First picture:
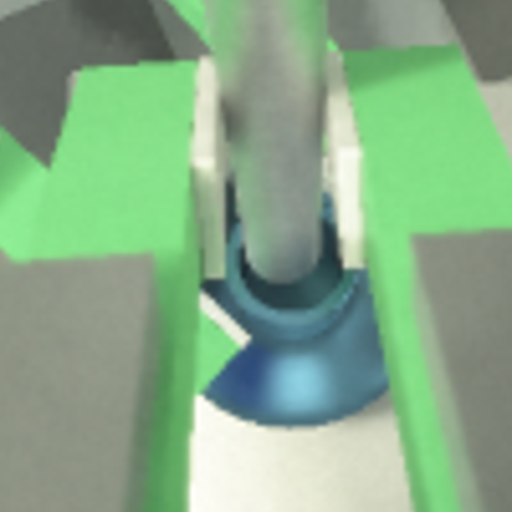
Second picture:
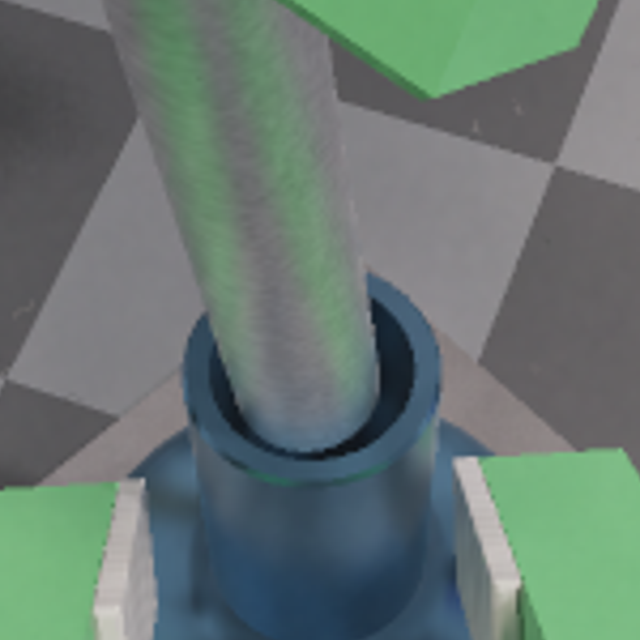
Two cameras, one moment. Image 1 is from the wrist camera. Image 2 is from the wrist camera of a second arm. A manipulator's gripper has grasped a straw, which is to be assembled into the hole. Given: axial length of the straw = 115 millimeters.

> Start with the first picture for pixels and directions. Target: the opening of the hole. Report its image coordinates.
x=291, y=260
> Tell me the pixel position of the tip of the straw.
x=282, y=247
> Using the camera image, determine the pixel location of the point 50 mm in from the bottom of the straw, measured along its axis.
x=275, y=139
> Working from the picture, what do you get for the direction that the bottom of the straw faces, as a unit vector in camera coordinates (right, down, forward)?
[0.00, 0.30, 0.96]
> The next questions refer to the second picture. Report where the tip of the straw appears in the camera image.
x=307, y=383
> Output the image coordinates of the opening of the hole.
x=311, y=368
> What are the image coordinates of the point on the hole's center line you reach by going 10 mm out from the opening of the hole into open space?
x=309, y=294
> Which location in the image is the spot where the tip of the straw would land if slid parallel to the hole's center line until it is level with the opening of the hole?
x=307, y=393
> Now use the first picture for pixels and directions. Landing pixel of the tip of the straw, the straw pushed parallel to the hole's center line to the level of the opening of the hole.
x=282, y=248
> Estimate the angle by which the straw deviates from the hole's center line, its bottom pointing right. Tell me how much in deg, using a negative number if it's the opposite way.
0.5
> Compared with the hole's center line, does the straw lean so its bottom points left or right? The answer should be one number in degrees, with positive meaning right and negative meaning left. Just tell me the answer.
0.5
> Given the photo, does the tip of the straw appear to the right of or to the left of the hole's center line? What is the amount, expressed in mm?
Left, 1 mm
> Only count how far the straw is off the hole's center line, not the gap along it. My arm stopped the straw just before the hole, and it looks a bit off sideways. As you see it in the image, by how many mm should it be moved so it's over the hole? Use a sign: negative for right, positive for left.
-1 mm
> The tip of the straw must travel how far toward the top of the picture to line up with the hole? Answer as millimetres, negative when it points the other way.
-2
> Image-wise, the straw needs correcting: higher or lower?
Lower
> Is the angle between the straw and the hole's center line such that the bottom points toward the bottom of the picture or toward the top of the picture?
Down
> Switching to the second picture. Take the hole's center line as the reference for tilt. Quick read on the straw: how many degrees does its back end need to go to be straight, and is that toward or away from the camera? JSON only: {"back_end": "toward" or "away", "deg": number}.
{"back_end": "away", "deg": 5.2}
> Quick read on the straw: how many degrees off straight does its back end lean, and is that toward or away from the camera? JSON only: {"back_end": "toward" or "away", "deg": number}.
{"back_end": "toward", "deg": 5.2}
